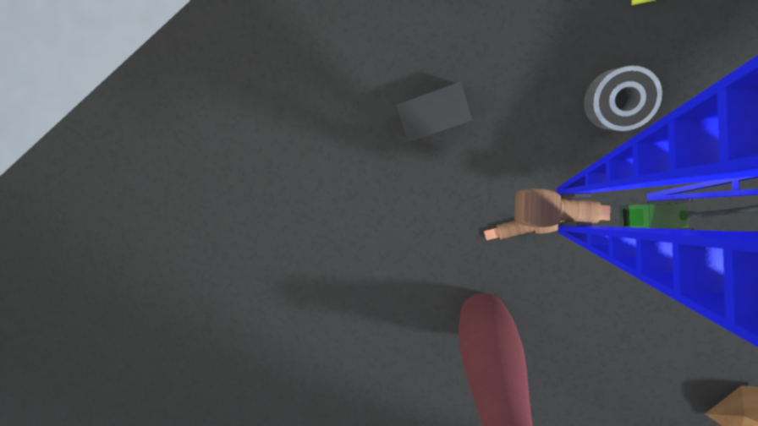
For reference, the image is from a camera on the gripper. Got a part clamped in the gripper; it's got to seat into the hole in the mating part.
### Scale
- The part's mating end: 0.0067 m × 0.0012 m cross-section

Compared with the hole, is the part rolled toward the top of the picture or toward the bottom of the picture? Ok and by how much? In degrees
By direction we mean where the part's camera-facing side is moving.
Down, 1°

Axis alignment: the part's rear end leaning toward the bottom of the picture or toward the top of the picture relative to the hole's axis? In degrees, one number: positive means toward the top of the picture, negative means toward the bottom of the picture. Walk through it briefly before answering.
Tip at (609, 213)
30 mm back along its center line: (557, 209)
If it were straight, that would be at (546, 215)
The difference has a component of 5.3 px toward the top of the picture
At about 2.34 px/mm, that's 5.3 / 2.34 = 2.3 mm
Its rear end leans asin(2.3 / 30) = 4° that way, so its tip points toward the bottom of the picture
So: 4

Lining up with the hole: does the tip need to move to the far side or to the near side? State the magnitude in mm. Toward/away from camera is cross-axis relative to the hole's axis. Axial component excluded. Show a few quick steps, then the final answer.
Tip at (609, 213), hole at (624, 217)
Gap along the axis ≈ 10.6 mm
Pushed straight in, it lands at (630, 212)
Its miss has a component of 6.0 px to the near side
Scale that way ≈ 1.69 px/mm
Offset = 6.0 / 1.69 = 3.6 mm
So: Far side, 3.6 mm

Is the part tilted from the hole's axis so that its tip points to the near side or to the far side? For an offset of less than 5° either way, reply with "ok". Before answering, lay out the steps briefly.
Tip at (609, 213)
30 mm back along its center line: (557, 209)
If it were straight, that would be at (546, 215)
The difference has a component of 9.2 px to the near side
At about 1.36 px/mm, that's 9.2 / 1.36 = 6.8 mm
Its rear end leans asin(6.8 / 30) = 13° that way, so its tip points to the far side
So: Far side

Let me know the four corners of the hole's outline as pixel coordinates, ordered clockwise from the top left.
(622, 209), (625, 209), (626, 225), (623, 225)

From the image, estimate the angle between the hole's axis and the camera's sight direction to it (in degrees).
50°

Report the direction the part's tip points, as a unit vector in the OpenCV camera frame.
[0.93, 0.05, 0.36]
